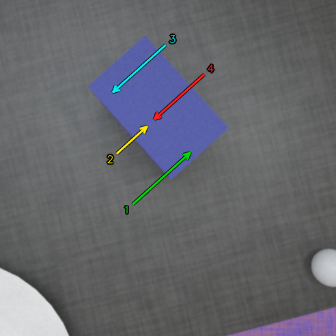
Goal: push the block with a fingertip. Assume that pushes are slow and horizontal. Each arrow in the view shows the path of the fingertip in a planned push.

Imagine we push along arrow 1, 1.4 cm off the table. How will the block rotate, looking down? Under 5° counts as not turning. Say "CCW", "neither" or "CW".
CCW
